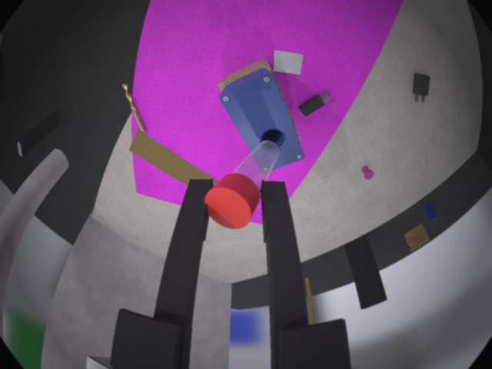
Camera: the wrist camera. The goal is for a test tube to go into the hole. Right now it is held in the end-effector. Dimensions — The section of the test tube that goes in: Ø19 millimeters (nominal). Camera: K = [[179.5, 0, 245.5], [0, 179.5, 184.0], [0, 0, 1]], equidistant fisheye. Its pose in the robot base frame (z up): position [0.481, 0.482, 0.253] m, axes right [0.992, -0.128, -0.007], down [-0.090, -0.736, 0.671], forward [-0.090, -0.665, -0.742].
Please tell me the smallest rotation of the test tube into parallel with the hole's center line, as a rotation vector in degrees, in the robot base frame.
[14, 17, 0]
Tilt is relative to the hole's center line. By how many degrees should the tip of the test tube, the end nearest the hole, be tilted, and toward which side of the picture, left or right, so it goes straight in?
15.0° to the left
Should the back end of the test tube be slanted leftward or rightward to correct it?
It should be slanted rightward.
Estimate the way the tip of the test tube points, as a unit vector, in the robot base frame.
[0.29, -0.24, -0.93]
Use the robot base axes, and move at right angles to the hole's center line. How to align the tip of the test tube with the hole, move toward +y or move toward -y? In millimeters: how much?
-y, 0.2 mm
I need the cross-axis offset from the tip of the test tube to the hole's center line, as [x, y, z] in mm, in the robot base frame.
[6.3, -0.2, 0.0]
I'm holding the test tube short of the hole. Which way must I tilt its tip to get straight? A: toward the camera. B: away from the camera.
A
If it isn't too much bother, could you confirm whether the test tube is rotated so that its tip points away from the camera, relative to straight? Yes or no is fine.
Yes
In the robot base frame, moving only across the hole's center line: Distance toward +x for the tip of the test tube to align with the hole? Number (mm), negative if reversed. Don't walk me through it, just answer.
6.3
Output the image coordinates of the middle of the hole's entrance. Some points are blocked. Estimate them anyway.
(273, 140)
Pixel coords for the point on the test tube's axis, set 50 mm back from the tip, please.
(250, 176)
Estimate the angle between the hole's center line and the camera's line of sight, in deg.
29.2°
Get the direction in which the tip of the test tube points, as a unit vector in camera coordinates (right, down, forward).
[0.33, -0.47, 0.82]
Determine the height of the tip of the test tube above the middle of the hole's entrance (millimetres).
17.3 mm
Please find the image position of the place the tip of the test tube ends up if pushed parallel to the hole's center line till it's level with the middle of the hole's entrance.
(266, 141)
